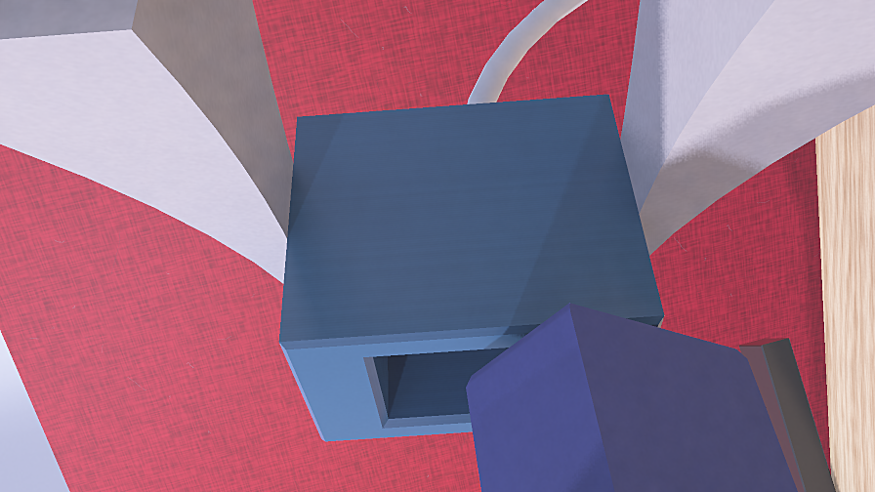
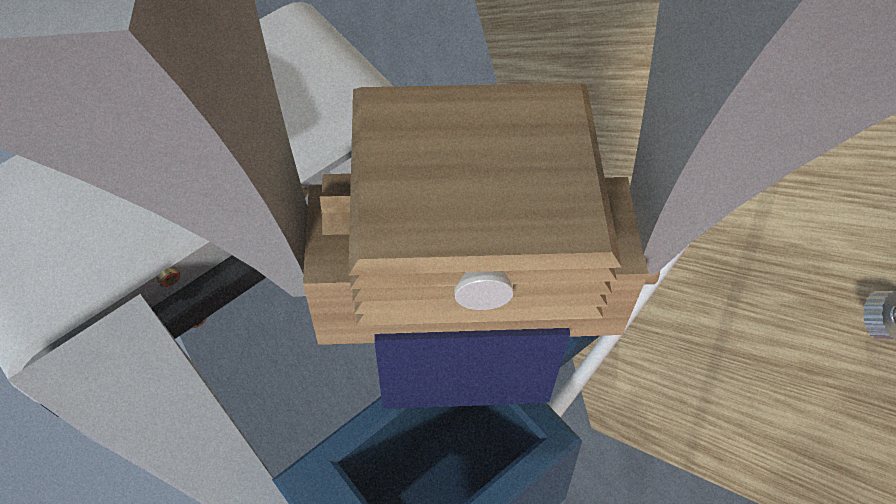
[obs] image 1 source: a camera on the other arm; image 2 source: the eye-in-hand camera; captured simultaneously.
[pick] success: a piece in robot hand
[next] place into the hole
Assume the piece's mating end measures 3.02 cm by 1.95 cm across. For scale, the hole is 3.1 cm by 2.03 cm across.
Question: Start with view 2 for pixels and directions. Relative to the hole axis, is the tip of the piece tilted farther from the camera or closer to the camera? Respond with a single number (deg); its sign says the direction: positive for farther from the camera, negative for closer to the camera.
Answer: -1

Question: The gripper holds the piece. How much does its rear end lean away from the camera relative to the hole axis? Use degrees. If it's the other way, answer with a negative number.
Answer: 1

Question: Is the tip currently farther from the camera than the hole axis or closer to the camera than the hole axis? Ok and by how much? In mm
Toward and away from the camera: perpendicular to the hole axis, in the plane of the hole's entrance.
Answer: 15.8 mm farther

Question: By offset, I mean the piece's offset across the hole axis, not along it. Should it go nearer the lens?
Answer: Yes

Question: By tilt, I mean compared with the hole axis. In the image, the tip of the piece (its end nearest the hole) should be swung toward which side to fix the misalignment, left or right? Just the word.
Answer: right

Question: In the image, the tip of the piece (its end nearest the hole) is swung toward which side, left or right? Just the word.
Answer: left

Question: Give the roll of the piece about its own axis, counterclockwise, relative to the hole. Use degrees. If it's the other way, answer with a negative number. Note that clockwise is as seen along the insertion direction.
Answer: -37

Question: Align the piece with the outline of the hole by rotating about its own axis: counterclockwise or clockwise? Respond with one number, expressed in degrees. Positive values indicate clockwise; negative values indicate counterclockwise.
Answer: -37
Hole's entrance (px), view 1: (493, 387)
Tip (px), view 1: (605, 362)
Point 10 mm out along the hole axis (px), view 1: (499, 457)
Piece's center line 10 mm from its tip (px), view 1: (625, 437)
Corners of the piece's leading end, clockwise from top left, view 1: (471, 375), (569, 302), (736, 349), (633, 407)
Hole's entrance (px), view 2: (438, 448)
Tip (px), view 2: (463, 359)
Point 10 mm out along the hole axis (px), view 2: (435, 430)
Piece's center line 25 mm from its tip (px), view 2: (468, 292)
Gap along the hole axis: 2.2 mm
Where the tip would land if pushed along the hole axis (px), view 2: (463, 364)
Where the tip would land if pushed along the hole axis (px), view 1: (602, 346)

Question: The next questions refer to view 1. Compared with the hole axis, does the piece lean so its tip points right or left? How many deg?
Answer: 4° left

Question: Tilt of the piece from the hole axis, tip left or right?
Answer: Left

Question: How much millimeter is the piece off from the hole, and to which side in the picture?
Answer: 15.0 mm to the right

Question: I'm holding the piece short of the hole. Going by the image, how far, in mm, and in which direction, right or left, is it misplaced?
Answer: 15.0 mm, right
